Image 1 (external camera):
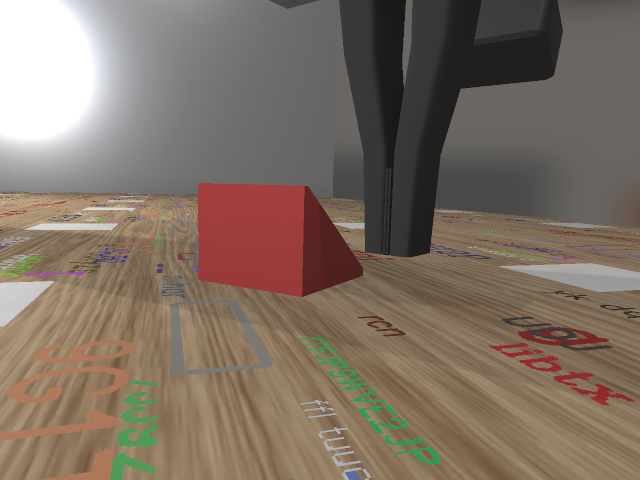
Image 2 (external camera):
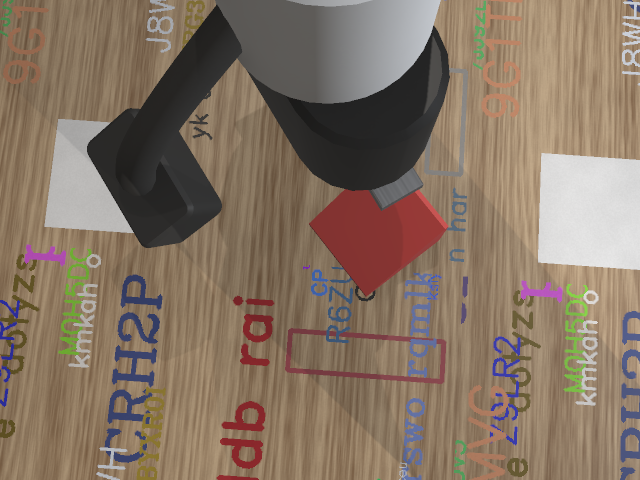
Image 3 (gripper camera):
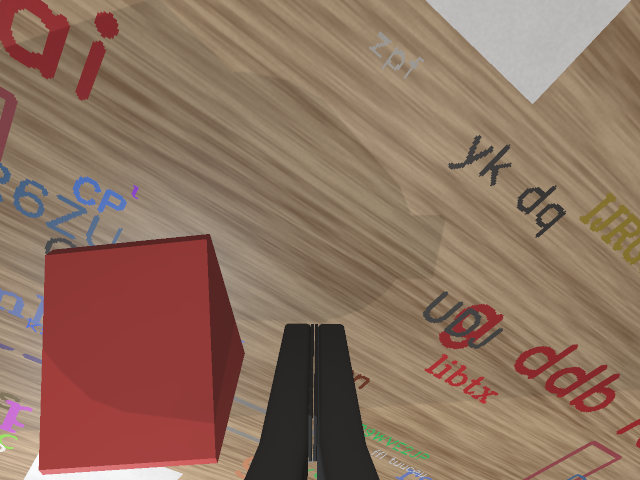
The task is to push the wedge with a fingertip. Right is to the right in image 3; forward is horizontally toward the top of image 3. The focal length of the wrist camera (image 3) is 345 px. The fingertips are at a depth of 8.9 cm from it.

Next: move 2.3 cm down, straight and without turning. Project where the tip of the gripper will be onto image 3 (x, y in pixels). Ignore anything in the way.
[315, 291]

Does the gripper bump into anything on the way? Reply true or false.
true

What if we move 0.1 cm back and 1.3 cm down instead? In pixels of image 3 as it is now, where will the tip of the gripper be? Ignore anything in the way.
[314, 315]

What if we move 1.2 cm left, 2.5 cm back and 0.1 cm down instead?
[274, 404]
